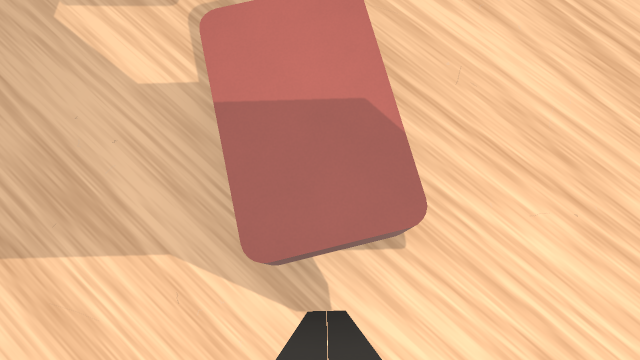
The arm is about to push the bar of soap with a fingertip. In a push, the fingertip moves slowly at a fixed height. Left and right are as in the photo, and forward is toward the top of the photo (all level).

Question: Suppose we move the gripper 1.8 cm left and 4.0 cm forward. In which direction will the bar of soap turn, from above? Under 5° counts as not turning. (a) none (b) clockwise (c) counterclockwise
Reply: b
